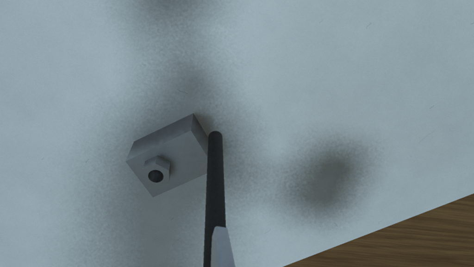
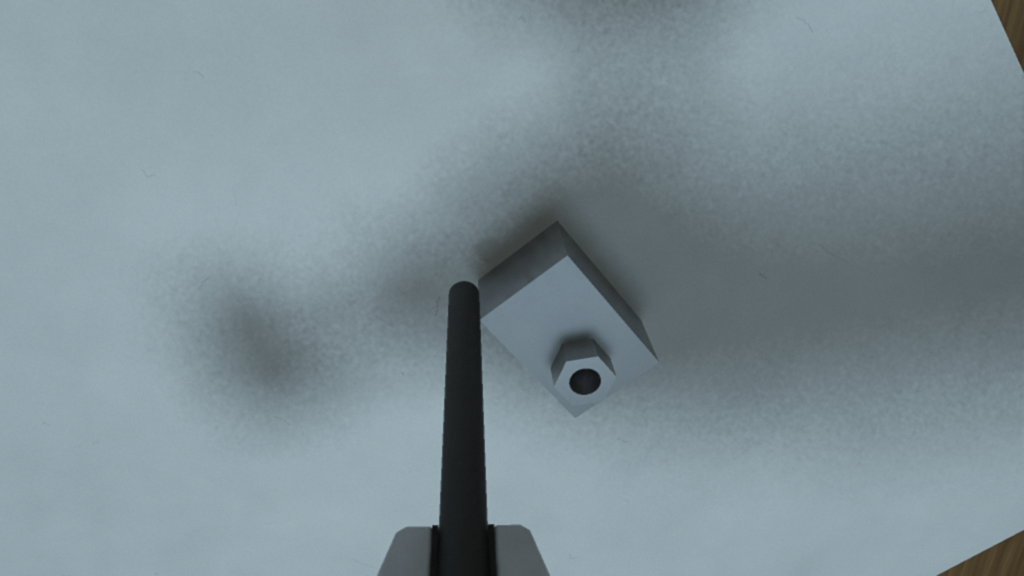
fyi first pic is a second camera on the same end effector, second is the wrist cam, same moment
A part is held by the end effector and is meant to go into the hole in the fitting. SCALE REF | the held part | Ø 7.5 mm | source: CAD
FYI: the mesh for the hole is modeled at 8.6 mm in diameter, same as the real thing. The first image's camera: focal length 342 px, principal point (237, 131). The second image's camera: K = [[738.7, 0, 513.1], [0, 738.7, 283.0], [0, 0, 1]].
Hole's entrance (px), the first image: (155, 176)
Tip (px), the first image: (215, 137)
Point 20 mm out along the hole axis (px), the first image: (149, 198)
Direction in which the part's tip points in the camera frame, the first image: [-0.06, -0.45, 0.89]
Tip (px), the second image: (464, 294)
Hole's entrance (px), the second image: (585, 381)
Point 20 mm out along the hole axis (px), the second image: (597, 429)
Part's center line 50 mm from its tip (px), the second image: (463, 421)
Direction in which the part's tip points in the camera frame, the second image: [-0.06, -0.45, 0.89]
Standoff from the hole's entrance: 1.2 mm
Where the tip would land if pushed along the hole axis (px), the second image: (464, 292)
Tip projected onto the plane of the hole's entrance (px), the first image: (215, 136)
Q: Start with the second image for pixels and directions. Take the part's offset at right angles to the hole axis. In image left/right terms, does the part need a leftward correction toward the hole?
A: No
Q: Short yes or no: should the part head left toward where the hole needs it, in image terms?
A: No
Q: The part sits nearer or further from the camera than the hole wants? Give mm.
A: Nearer, 31.6 mm.
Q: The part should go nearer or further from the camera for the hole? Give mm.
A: Further, 31.6 mm.
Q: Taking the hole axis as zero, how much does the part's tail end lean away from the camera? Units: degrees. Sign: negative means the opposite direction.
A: 0.0
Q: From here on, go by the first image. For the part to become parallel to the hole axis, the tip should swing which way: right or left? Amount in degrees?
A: 0.0°
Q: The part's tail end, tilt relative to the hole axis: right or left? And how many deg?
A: 0.0°
